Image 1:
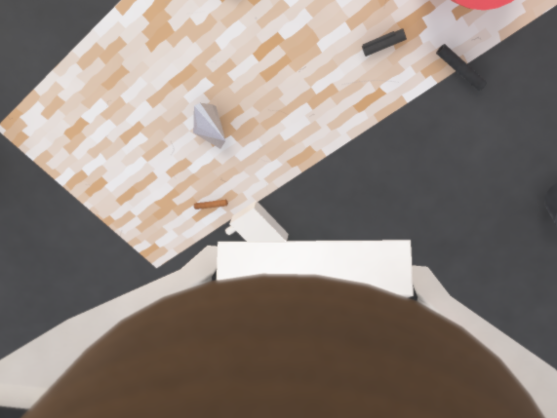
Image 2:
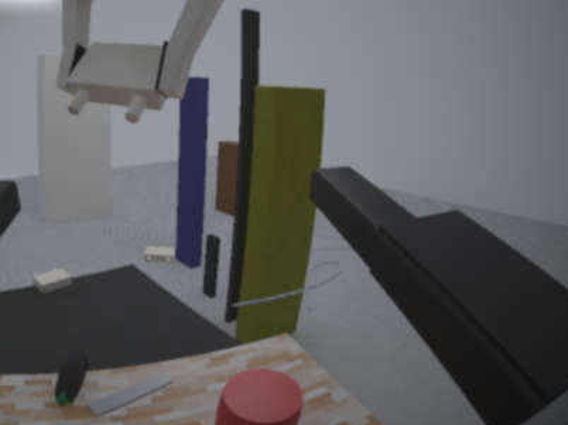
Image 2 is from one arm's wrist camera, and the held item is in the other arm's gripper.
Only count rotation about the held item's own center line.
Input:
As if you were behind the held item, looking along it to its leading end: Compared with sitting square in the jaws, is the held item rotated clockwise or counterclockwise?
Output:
Counterclockwise
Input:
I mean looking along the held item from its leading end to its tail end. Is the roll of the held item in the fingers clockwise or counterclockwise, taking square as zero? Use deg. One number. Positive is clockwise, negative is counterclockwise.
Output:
6
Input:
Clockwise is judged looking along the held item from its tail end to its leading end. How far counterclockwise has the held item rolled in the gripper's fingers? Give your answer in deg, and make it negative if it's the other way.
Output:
6
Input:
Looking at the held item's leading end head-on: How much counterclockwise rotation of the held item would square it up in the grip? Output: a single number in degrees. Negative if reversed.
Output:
6
